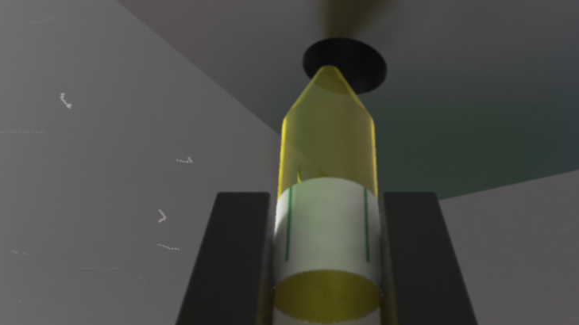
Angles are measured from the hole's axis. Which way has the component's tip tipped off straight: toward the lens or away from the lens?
Away from the lens, by 9°.
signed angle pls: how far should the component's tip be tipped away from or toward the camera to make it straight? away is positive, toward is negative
-9°
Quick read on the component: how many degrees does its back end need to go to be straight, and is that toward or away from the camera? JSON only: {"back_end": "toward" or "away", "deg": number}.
{"back_end": "away", "deg": 9}
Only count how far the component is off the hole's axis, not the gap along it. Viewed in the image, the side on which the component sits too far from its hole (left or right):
Left
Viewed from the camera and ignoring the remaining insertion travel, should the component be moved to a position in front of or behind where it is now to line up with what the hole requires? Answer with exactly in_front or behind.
behind
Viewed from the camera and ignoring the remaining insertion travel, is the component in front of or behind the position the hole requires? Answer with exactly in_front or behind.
in_front
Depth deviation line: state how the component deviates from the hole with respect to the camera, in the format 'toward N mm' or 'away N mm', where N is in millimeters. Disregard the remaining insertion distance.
toward 1.8 mm
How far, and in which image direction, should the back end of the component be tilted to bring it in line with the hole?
7° to the left
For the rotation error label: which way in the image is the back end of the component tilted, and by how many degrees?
Right, 7°
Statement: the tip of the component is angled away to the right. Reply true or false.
false
